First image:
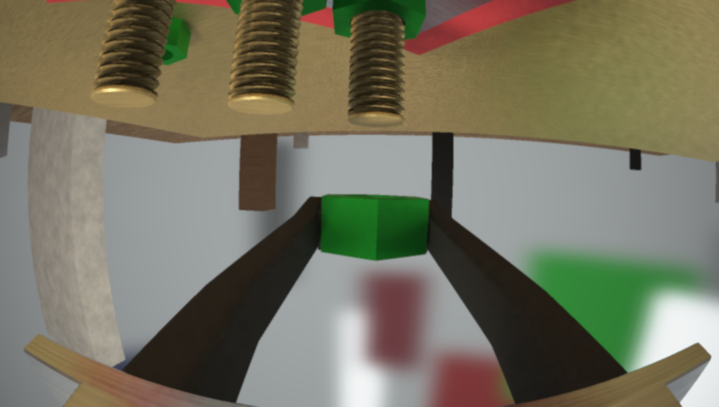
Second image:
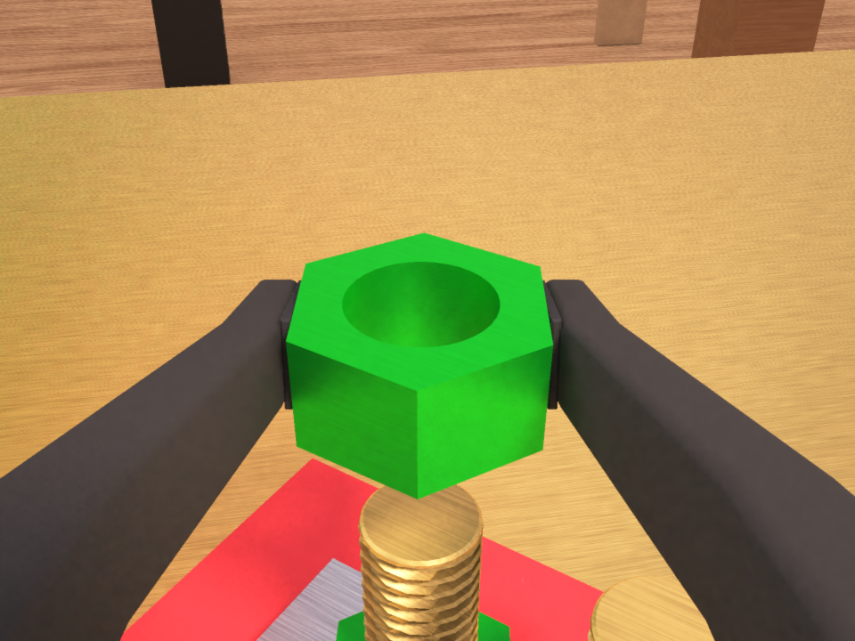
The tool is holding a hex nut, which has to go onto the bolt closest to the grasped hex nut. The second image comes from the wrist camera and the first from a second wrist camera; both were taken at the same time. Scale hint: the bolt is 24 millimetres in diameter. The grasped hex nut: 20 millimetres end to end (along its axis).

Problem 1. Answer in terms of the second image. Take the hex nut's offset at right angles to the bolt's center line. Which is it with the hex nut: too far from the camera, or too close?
Too close to the camera, 3.8 mm.

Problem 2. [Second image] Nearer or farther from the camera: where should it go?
farther

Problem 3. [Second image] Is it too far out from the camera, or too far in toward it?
Too far in toward the camera, 3.8 mm.
